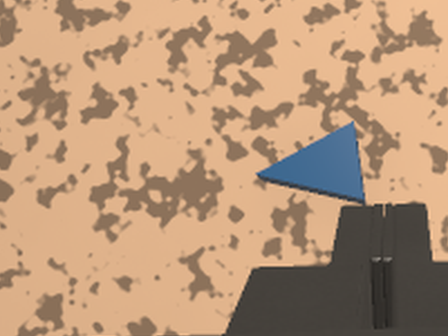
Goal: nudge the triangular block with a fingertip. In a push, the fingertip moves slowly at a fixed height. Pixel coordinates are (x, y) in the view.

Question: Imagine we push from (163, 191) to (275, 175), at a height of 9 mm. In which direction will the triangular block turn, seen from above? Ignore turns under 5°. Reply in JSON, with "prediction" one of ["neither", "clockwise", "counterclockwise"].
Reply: {"prediction": "neither"}
